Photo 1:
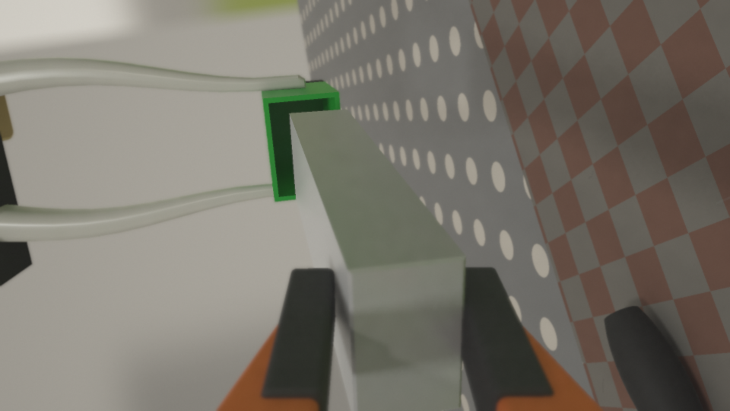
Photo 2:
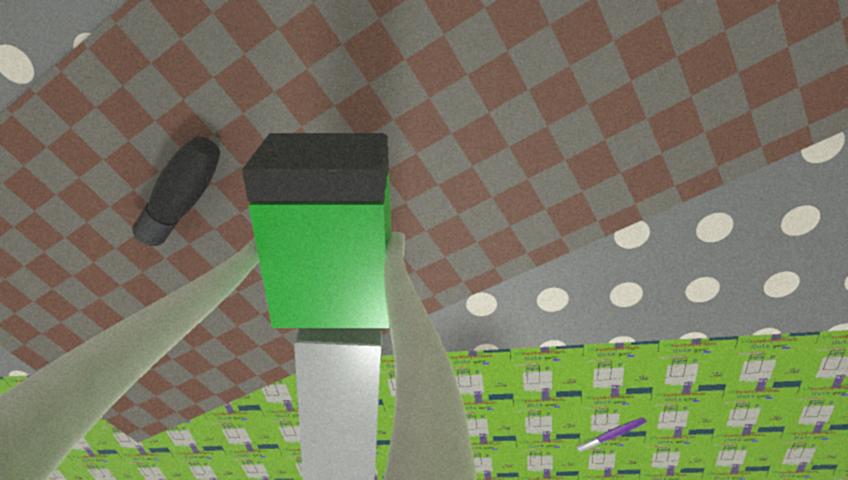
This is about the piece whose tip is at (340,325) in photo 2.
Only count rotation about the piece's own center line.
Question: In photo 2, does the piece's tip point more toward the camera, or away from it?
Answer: toward

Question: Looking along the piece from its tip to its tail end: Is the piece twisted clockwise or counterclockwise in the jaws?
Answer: clockwise

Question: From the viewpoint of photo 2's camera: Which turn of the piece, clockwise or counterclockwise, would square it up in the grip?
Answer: counterclockwise
